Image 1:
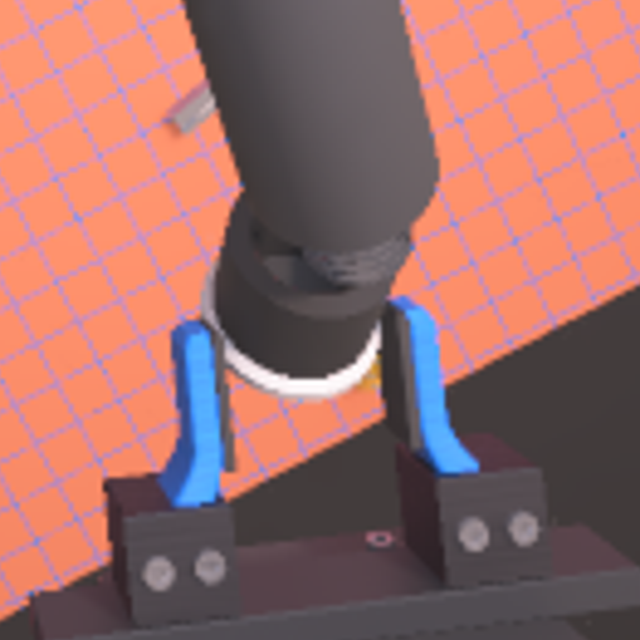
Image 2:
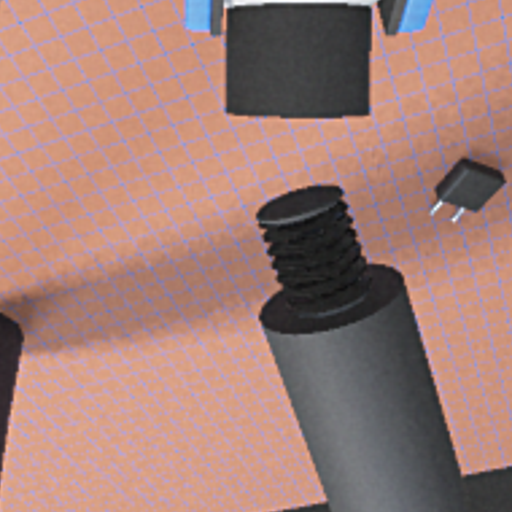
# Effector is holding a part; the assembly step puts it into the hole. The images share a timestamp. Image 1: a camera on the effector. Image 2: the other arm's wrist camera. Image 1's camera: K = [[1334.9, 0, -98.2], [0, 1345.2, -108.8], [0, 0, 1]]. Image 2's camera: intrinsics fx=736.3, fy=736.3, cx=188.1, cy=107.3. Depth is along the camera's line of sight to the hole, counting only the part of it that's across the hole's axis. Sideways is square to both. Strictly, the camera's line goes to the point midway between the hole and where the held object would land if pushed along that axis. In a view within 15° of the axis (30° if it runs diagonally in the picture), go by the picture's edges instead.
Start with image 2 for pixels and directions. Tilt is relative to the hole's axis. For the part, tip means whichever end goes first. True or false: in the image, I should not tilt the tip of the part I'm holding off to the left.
True
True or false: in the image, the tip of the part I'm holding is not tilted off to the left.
False
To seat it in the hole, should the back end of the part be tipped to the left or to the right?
left
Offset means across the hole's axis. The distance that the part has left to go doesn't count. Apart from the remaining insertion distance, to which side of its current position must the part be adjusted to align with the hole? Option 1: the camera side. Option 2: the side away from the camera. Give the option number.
2
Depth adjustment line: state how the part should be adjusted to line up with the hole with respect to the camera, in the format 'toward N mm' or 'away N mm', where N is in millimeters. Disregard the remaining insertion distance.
away 8.8 mm
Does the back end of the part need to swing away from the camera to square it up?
No
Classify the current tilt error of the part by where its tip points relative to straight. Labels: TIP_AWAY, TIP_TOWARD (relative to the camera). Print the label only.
TIP_TOWARD
